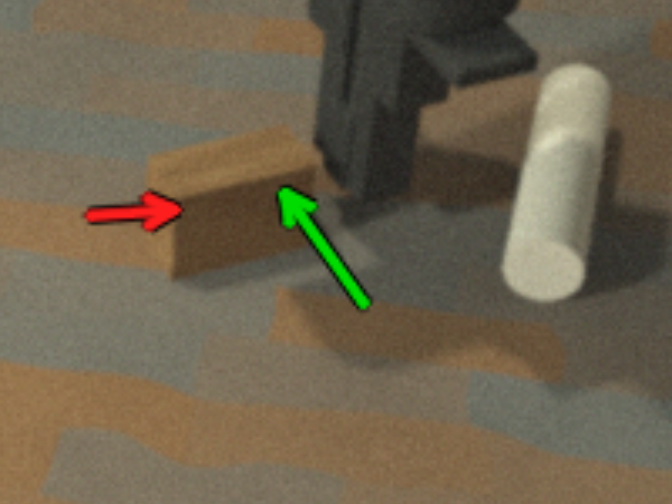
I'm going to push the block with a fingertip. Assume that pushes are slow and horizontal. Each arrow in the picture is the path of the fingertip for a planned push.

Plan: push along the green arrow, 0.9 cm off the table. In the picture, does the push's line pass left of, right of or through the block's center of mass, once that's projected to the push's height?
Right of it

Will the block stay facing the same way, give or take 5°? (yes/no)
no
